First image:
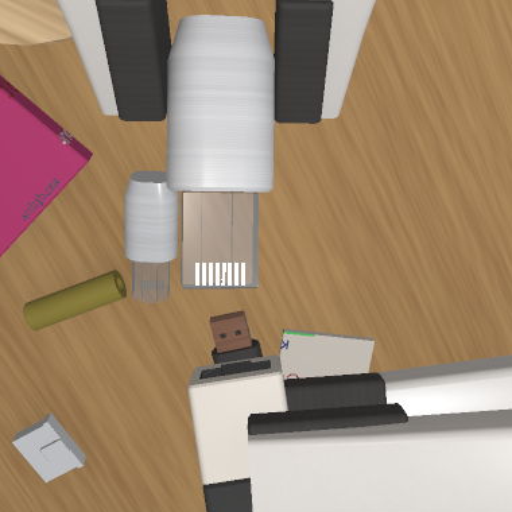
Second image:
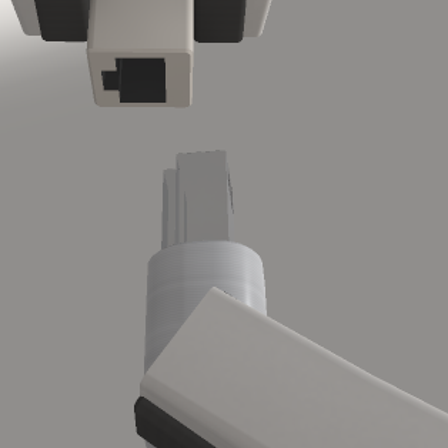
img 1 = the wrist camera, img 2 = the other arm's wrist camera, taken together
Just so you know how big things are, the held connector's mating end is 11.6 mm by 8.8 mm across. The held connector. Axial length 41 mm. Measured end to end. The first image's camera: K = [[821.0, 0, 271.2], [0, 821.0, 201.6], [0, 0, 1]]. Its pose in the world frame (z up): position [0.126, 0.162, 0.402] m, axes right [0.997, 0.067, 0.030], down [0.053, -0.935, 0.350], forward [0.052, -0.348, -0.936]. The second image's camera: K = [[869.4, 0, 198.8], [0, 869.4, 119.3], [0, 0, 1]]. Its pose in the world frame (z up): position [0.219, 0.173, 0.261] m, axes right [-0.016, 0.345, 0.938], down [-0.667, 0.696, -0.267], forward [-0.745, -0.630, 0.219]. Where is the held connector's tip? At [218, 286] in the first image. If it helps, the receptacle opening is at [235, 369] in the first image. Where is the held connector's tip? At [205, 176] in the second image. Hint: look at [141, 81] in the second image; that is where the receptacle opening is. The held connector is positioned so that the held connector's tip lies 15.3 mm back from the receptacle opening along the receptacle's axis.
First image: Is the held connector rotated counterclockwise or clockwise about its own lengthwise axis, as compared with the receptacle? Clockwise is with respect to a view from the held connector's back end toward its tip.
Counterclockwise

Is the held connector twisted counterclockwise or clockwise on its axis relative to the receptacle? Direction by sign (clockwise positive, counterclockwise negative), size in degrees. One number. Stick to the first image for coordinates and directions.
-8

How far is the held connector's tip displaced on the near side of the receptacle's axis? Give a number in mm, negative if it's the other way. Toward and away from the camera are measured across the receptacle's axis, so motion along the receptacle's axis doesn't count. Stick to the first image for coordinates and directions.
+9.2

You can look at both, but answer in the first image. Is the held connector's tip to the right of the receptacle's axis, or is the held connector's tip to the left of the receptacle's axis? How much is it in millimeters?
0.7 mm left

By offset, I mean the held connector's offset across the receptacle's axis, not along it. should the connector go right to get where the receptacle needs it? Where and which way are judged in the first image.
yes

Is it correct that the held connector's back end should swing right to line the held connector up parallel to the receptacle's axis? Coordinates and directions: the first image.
No

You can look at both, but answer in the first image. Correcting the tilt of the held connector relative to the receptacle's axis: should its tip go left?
No

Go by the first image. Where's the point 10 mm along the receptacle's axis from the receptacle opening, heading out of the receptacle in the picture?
[226, 311]

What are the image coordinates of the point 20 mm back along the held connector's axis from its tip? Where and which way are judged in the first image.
[219, 159]

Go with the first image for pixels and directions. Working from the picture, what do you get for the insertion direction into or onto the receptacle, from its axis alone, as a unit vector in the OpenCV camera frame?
[0.15, 0.99, 0.01]

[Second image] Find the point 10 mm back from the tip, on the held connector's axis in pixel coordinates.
[206, 238]

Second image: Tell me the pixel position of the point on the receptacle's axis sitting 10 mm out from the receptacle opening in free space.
[139, 141]

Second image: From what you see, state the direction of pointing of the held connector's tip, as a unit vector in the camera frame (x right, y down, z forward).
[-0.01, -0.77, 0.64]

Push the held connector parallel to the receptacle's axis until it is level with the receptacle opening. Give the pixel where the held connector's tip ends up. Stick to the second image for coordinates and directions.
[204, 82]

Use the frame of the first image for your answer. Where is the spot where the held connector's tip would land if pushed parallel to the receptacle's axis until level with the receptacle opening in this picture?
[232, 382]

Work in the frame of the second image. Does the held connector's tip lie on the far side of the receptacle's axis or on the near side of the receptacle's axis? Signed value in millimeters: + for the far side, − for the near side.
0.0
